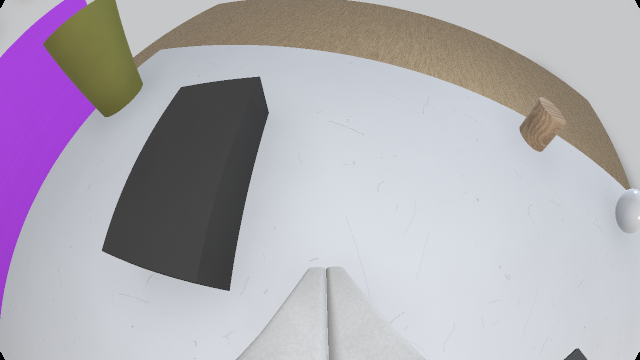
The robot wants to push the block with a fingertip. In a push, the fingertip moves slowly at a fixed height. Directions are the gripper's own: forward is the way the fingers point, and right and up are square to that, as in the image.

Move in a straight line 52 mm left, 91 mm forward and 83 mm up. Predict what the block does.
It slides, and turns counterclockwise by about 20° (seen from above).
